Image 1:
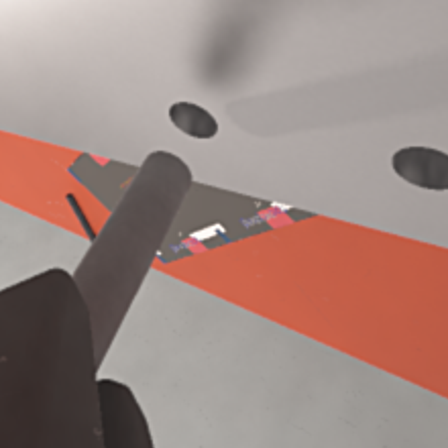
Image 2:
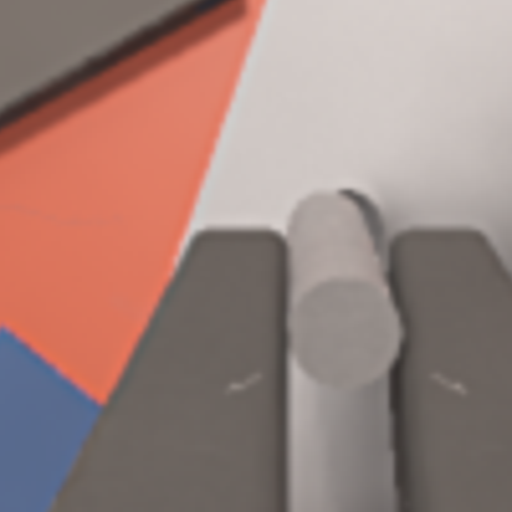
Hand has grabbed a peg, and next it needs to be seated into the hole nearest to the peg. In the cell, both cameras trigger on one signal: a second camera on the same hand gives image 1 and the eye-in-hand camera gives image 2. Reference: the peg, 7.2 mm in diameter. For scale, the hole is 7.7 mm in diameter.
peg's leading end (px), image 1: (167, 172)
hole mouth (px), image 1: (192, 120)
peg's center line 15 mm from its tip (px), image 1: (124, 248)
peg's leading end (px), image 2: (326, 229)
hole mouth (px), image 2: (344, 228)
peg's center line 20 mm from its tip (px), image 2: (332, 265)
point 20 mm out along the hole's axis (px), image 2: (306, 229)
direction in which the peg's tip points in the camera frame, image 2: [0.00, -0.12, 0.99]
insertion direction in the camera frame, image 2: [0.20, 0.02, 0.98]
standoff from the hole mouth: 10 mm
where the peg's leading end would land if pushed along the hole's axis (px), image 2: (344, 228)
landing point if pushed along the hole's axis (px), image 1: (192, 120)

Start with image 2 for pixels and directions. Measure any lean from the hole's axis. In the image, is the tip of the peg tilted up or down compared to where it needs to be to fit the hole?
up

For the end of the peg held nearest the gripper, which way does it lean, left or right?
right

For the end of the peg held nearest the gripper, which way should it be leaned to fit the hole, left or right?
left

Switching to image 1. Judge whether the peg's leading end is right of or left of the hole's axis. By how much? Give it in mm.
0 mm

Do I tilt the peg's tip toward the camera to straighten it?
Yes.

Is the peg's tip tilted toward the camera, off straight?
No.
